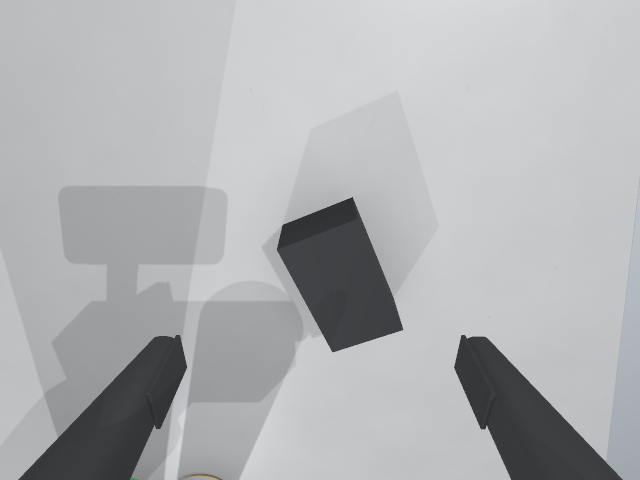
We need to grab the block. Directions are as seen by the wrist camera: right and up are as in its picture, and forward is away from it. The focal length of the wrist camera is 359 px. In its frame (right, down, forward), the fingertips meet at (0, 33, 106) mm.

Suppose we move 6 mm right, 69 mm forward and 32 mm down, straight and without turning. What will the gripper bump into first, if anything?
Nothing
